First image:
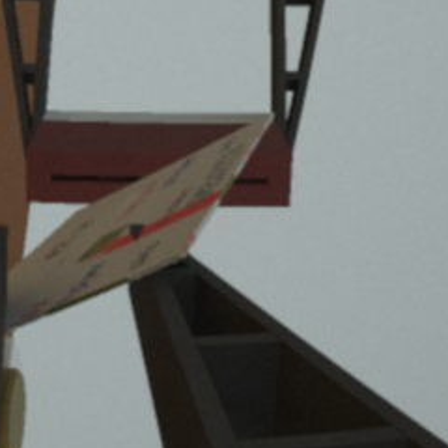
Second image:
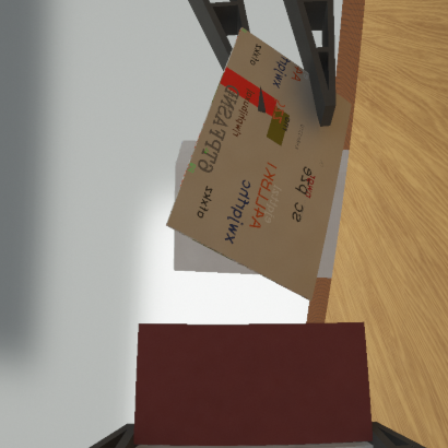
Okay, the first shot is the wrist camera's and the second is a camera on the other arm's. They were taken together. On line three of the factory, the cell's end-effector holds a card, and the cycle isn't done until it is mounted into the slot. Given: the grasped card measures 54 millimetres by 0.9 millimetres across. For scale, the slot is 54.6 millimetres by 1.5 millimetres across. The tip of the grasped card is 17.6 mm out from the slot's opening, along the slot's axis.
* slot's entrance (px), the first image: [158, 180]
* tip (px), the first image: [171, 166]
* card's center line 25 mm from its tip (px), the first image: [141, 199]
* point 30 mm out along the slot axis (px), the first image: [159, 218]
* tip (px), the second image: [243, 265]
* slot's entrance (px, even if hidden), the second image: [251, 330]
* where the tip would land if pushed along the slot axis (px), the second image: [243, 321]
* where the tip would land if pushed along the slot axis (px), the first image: [170, 147]
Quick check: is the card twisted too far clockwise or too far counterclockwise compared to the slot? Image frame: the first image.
counterclockwise
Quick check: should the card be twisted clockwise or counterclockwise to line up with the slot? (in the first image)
clockwise
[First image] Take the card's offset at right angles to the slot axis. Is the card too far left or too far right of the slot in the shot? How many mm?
Right, 3.2 mm
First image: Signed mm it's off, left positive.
-3.2 mm
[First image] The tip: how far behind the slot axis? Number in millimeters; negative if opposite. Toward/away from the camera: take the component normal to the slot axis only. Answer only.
-8.3
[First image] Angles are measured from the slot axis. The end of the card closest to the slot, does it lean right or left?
It leans right.
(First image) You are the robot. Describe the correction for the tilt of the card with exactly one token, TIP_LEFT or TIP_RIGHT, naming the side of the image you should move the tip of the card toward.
TIP_LEFT
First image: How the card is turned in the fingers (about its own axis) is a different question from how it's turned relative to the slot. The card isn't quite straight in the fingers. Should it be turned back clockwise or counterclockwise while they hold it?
It should be turned back clockwise, 32 degrees.
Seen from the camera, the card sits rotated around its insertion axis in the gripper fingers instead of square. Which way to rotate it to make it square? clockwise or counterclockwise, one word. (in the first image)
clockwise
